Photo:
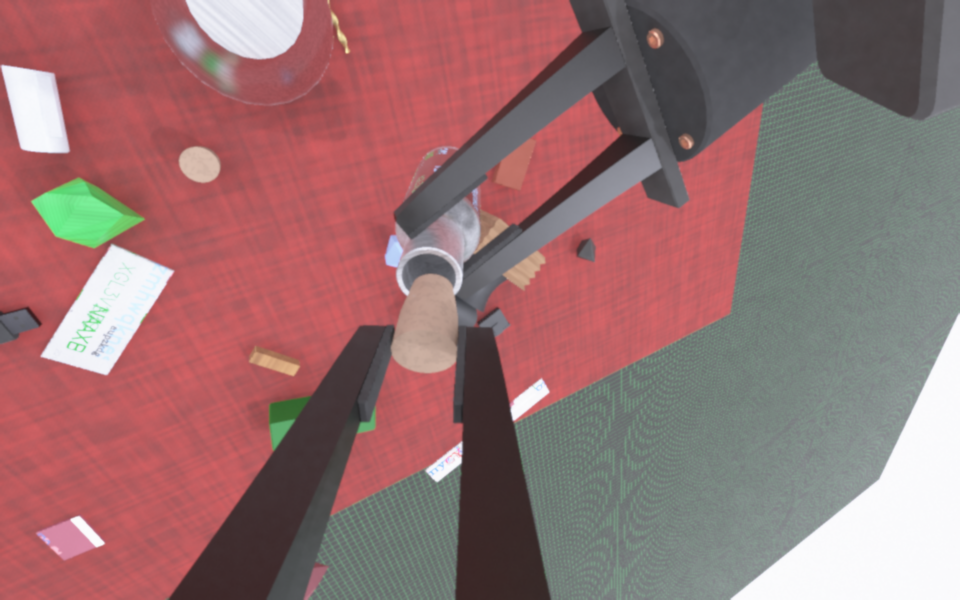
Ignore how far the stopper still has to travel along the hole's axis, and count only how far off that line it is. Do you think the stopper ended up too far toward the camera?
No

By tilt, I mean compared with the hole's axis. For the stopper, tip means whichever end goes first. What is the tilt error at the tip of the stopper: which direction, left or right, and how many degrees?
Left, 2°

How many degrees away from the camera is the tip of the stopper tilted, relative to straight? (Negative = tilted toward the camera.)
-10°

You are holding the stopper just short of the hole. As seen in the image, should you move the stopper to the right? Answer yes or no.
No

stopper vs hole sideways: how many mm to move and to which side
1.8 mm, left
